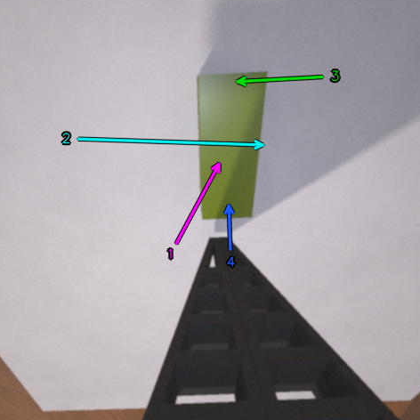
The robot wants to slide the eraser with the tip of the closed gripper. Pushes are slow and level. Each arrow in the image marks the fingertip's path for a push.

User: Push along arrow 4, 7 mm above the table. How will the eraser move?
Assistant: It slides along with almost no turn.
